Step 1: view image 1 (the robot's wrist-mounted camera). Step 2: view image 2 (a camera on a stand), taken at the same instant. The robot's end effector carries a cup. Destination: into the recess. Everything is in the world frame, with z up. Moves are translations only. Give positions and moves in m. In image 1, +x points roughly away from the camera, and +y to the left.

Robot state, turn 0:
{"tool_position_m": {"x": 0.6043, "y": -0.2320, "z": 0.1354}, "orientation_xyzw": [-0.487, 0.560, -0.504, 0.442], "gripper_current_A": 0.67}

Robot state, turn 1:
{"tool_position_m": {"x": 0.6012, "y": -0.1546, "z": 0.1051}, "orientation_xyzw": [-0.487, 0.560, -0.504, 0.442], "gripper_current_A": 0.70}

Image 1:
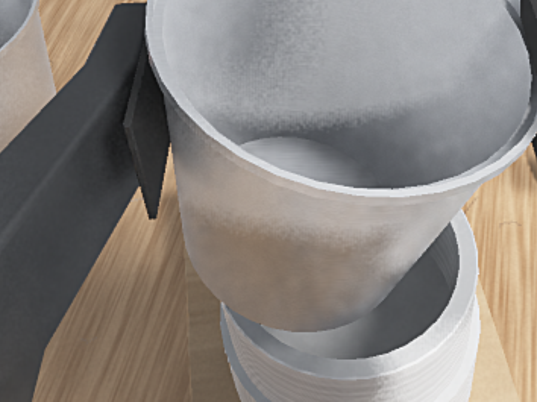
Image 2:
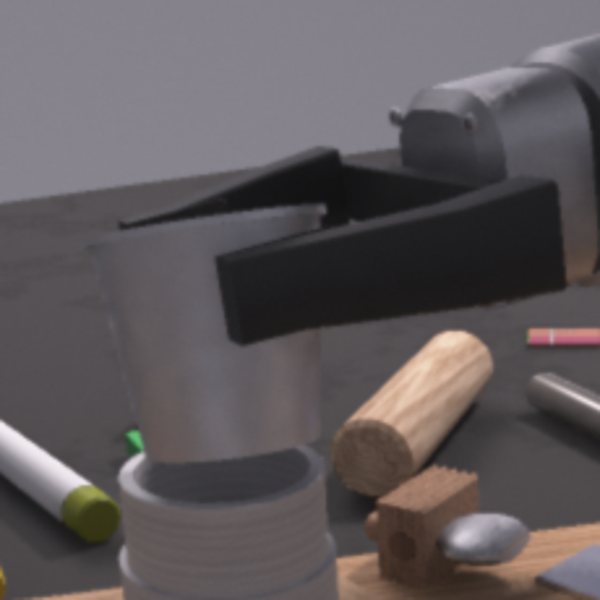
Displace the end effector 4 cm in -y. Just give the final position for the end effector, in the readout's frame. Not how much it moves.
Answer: {"x": 0.6012, "y": -0.1946, "z": 0.1051}
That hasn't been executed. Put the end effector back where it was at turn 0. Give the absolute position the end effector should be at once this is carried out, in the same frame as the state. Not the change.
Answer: {"x": 0.6043, "y": -0.2320, "z": 0.1354}
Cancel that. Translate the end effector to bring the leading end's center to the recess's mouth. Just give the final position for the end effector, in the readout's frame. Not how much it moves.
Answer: {"x": 0.5998, "y": -0.1638, "z": 0.0959}
